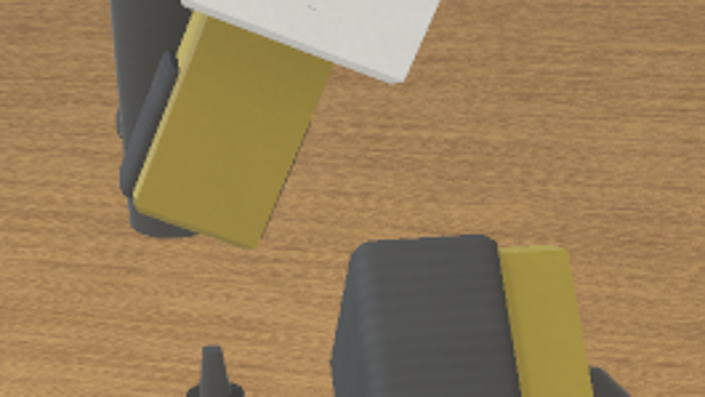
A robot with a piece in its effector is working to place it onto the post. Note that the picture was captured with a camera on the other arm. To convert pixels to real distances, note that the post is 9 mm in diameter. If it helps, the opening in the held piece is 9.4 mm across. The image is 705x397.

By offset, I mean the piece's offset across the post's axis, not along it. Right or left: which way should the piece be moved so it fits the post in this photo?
right
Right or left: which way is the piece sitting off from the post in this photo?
left
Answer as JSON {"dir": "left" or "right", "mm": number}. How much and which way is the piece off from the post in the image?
{"dir": "left", "mm": 3.4}
